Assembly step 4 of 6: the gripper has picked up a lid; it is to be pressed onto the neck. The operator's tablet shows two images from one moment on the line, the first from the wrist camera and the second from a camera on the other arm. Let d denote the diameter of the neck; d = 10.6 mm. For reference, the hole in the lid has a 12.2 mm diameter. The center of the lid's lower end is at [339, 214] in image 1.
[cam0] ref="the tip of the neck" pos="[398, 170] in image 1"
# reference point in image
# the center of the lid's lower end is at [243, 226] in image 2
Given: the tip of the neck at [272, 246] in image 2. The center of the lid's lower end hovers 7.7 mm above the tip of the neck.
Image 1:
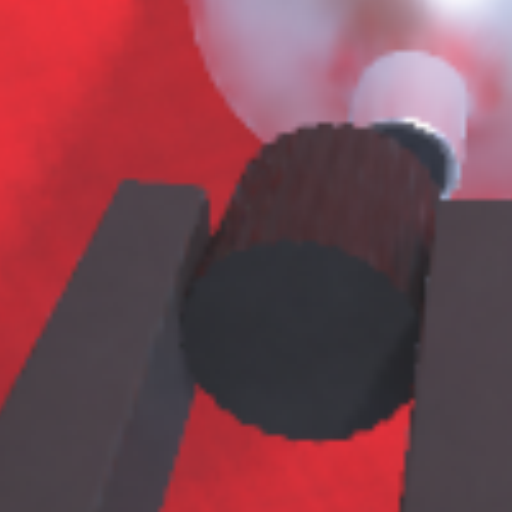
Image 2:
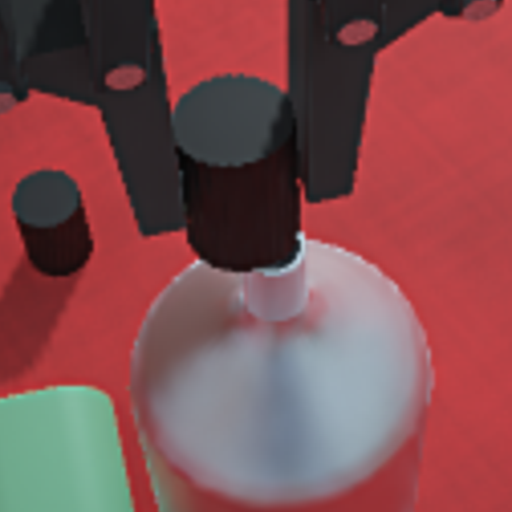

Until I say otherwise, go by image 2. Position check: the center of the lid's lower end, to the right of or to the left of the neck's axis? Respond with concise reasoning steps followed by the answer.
Leading end at [243, 226], neck at [272, 246]
Gap along the axis ≈ 7.7 mm
Pushed straight on, it lands at [246, 253]
Its miss has a component of 27.1 px to the left
Scale that way ≈ 6.44 px/mm
Offset = 27.1 / 6.44 = 4.2 mm
So: Left

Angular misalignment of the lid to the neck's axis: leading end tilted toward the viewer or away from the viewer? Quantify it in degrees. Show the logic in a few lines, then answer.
If it were straight, the lid would be seen about 33° from end-on
It's seen about 39° from end-on
Its back end leans 39 - 33 = 6° away from the viewer, so its leading end points toward the viewer
So: Toward, 6 deg

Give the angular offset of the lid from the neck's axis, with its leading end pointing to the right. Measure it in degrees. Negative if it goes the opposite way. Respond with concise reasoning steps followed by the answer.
Leading end at [243, 226]
20 mm back along its center line: [234, 137]
If it were straight, that would be at [236, 149]
The difference has a component of 1.5 px to the left
At about 7.15 px/mm, that's 1.5 / 7.15 = 0.2 mm
Its back end leans asin(0.2 / 20) = 1° that way, so its leading end points to the right
So: 1

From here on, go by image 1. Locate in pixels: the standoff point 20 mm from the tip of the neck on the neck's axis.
[377, 287]

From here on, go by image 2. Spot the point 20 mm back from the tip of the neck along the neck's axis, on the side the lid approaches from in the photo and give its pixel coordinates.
[268, 172]

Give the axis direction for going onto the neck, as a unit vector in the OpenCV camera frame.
[0.04, 0.54, 0.84]

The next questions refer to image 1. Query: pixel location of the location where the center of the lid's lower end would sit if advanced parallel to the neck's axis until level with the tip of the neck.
[349, 172]

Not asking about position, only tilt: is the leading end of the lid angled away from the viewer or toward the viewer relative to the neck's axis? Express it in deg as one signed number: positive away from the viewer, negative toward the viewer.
6
